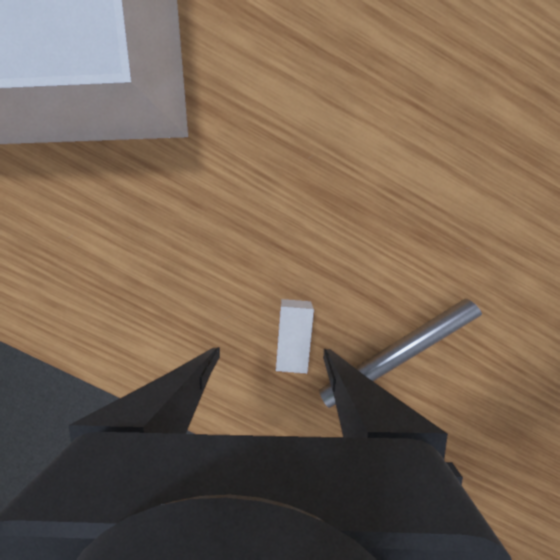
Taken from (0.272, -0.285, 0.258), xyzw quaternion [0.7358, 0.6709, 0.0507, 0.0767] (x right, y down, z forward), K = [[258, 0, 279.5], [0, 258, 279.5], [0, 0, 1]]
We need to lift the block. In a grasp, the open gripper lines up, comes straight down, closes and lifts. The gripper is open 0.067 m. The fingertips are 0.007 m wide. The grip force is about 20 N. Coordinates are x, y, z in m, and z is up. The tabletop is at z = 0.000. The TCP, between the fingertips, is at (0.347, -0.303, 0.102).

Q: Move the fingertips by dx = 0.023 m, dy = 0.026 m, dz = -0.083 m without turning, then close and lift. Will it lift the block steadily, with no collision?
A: Yes.
